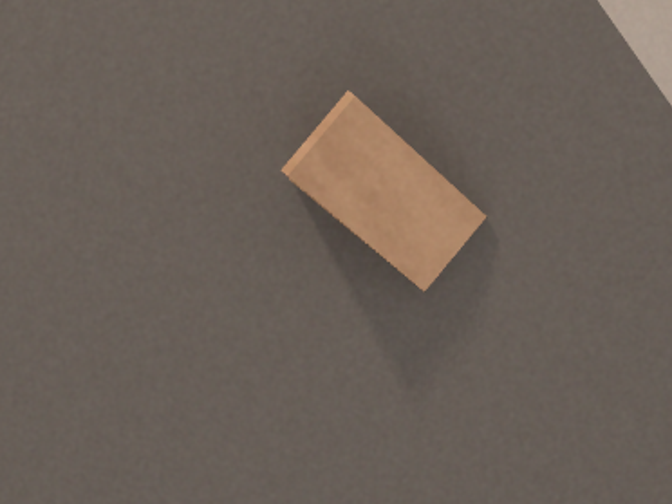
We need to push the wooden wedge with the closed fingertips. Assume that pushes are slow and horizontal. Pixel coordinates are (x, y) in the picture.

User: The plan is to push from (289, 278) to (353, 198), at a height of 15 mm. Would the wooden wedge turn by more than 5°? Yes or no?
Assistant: No
